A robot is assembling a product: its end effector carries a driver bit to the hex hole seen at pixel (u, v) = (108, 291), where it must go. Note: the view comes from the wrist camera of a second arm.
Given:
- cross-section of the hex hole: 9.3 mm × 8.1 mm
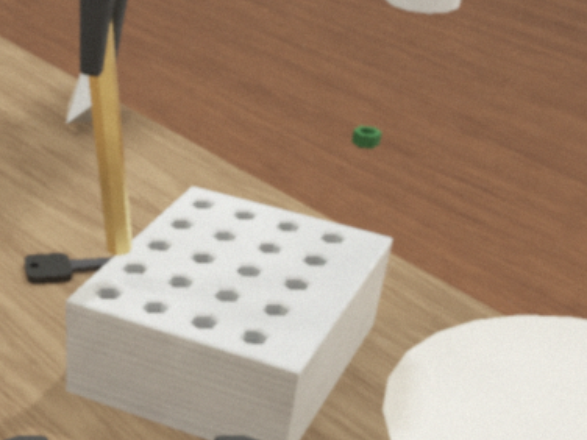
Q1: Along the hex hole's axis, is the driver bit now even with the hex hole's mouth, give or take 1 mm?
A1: no
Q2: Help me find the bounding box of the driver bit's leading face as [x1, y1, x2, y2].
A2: [109, 246, 130, 256]
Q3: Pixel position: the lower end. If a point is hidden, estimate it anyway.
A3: [120, 251]
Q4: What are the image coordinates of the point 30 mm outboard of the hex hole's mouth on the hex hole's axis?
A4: [110, 208]
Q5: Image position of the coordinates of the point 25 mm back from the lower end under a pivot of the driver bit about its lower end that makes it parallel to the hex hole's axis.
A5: [122, 180]
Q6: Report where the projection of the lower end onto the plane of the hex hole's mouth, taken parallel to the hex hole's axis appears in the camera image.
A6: [119, 279]
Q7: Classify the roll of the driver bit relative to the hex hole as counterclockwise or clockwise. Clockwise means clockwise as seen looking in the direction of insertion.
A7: counterclockwise
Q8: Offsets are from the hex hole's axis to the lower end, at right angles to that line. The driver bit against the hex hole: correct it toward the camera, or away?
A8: toward the camera
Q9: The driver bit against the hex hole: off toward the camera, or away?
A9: away
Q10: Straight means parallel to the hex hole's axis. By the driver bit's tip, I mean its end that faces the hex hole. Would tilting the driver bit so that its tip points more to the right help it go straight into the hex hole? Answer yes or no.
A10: no
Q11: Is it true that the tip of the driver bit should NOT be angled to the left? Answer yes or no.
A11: no
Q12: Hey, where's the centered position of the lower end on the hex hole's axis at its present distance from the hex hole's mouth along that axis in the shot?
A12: [109, 263]
